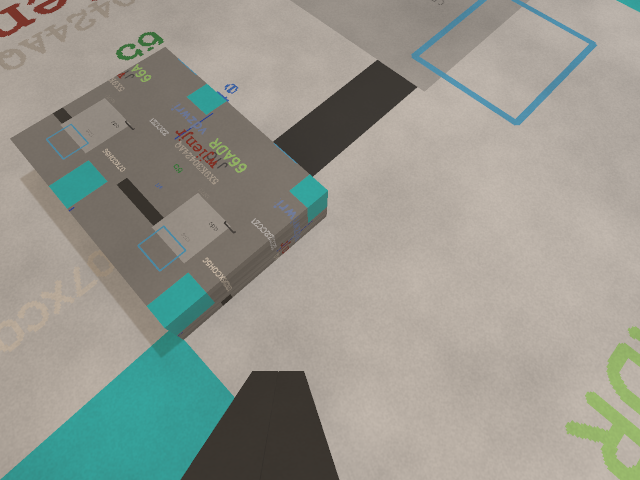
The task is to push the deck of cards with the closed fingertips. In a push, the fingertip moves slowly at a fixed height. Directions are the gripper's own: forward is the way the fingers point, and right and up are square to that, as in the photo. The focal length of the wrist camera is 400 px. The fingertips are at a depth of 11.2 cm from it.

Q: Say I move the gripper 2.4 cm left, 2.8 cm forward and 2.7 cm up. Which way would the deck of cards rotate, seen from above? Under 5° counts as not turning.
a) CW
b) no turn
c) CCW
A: b
